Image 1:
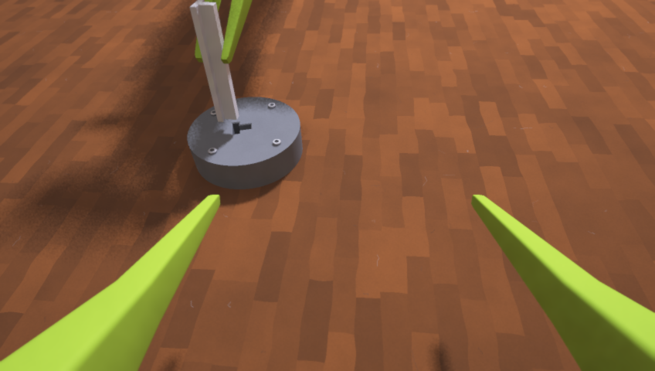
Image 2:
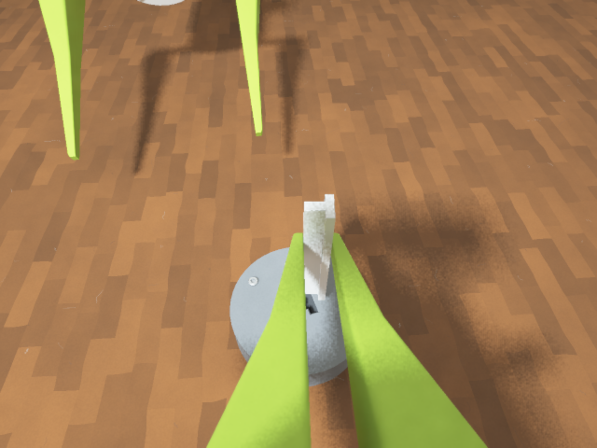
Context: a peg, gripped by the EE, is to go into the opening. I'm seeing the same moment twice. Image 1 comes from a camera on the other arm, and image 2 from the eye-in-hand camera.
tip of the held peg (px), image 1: (229,117)
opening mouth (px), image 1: (241,127)
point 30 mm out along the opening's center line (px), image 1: (231,84)
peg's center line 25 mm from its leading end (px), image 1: (221,79)
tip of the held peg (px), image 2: (313,290)
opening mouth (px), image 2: (303,304)
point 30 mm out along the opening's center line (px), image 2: (304,273)
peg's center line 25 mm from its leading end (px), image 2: (315,264)
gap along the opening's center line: 9.1 mm
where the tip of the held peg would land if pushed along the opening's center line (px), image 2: (312,298)
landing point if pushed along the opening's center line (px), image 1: (232,129)

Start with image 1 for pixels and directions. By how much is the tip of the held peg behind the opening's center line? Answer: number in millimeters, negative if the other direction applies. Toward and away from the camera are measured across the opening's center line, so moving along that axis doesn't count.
-0.7

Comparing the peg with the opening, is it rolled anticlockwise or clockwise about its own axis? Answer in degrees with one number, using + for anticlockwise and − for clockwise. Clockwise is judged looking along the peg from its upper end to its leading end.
-19

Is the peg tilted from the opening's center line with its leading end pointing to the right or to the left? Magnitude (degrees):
left, 1°

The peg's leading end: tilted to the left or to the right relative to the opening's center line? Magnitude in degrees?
left, 1°

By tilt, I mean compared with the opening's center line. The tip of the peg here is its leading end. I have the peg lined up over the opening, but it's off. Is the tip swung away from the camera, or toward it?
Toward the camera.

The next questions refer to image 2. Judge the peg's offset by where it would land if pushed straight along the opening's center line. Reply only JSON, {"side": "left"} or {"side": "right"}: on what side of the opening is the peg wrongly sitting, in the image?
{"side": "right"}

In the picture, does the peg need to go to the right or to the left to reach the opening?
It needs to go to the left.
